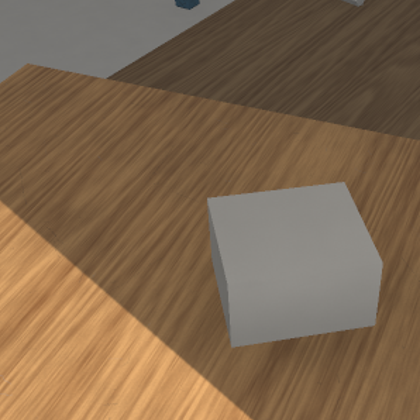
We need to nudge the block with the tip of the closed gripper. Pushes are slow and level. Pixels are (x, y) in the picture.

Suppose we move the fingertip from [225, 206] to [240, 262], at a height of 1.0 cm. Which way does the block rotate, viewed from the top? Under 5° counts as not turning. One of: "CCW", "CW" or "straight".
CCW
